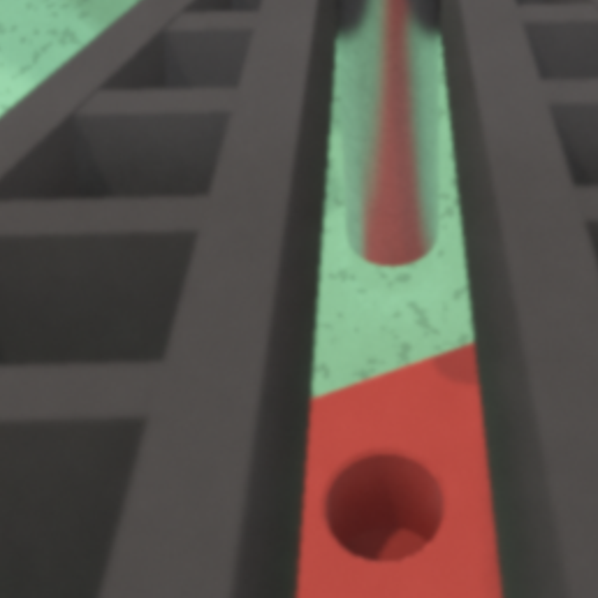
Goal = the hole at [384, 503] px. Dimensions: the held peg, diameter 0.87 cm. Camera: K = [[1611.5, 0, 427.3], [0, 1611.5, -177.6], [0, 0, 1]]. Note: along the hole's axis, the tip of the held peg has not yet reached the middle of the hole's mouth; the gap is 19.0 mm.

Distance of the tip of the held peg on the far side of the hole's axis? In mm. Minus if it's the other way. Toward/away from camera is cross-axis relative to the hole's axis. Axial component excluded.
15.4
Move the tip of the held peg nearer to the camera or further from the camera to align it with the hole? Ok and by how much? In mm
nearer, 15.4 mm
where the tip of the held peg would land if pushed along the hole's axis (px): (395, 363)
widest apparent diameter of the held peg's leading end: 93 px
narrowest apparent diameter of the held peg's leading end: 71 px
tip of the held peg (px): (392, 230)
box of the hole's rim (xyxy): [325, 451, 444, 559]
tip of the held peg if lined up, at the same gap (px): (381, 369)
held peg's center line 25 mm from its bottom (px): (388, 25)
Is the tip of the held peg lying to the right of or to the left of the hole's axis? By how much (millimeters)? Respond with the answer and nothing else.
right, 1.3 mm
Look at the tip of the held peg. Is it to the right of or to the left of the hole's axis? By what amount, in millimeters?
right, 1.3 mm
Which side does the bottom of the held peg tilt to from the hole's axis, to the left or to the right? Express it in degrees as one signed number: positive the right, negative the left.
0.0
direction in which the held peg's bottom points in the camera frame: [0.00, 0.83, 0.55]
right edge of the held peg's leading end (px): (438, 229)
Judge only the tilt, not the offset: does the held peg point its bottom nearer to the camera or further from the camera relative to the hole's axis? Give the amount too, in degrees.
0.0 degrees
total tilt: 0.0 degrees
